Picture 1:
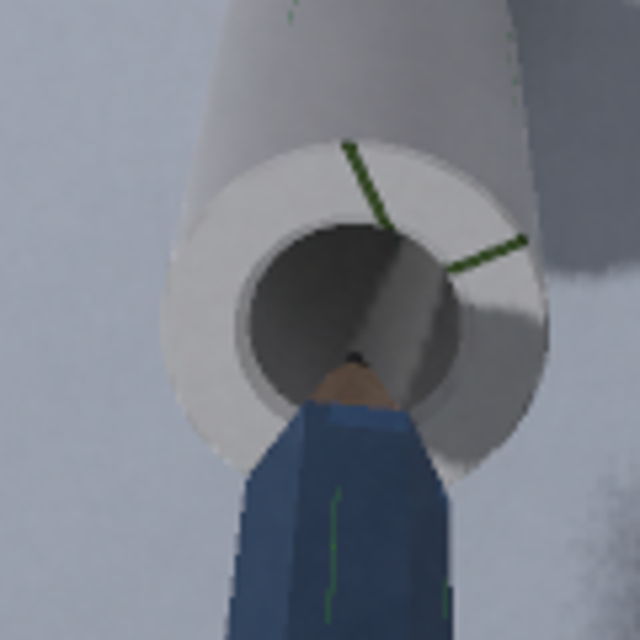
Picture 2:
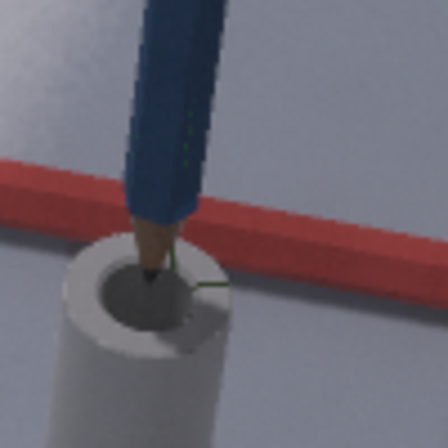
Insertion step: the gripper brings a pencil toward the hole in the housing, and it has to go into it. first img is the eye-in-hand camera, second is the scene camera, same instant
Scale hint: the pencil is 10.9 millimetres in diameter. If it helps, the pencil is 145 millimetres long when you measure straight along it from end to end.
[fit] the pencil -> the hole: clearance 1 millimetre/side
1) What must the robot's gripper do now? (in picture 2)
It's lined up and straight, so guide it straight in.
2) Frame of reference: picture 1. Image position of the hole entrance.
(355, 329)
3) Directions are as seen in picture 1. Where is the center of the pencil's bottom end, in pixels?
(354, 360)
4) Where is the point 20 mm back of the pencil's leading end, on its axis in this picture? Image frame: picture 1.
(346, 518)
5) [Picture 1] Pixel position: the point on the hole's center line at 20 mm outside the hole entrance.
(347, 480)
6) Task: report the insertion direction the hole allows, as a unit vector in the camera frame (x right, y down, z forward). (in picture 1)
[-0.01, -0.19, 0.98]
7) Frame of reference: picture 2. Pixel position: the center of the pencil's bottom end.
(148, 282)
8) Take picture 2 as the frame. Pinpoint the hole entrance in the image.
(148, 293)
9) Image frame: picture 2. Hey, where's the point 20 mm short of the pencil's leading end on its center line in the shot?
(162, 179)
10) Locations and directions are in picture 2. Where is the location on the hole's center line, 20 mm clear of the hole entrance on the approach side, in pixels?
(162, 191)
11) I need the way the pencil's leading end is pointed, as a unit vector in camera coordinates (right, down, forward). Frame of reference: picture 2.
[-0.05, 0.74, 0.67]
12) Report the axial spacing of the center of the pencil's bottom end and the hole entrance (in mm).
2.9
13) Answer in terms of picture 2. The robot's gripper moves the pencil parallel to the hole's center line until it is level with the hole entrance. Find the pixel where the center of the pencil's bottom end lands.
(146, 296)
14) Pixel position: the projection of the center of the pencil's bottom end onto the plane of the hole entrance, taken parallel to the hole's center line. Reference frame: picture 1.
(354, 340)
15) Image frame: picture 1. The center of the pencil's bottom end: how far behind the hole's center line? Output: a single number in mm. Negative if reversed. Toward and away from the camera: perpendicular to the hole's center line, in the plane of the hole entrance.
0.7
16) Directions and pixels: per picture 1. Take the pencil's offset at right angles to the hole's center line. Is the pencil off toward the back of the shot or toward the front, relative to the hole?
Toward the back
